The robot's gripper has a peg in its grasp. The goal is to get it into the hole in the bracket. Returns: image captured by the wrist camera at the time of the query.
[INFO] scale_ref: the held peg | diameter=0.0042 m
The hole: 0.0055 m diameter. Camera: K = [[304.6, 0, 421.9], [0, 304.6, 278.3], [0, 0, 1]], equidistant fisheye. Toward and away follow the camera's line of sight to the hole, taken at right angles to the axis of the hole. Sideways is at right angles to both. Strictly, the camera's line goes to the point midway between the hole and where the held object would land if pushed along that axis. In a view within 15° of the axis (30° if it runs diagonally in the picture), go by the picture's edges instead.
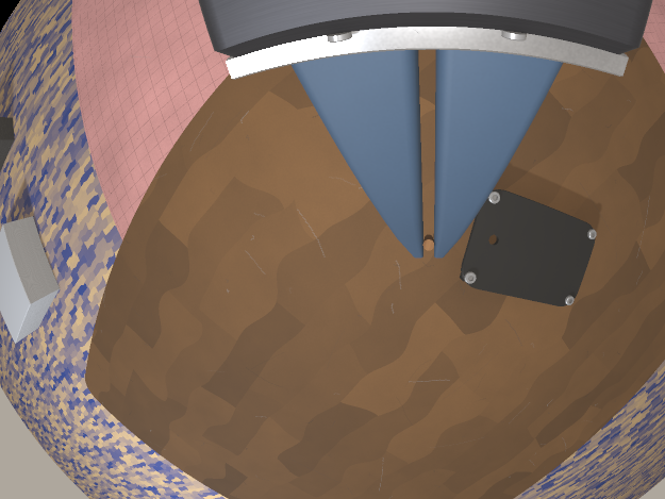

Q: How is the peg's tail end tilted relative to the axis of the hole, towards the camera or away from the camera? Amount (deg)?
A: towards, 13°
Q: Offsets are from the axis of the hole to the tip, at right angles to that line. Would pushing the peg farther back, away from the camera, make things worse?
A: No
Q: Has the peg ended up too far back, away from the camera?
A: No
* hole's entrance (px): (493, 240)
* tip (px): (428, 238)
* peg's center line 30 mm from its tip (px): (428, 244)
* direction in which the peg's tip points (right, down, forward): [0.02, -0.20, 0.98]
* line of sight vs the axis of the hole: 25°
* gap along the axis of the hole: 2.5 mm
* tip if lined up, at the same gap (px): (495, 240)
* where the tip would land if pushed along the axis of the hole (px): (427, 237)
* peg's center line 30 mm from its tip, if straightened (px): (443, 252)
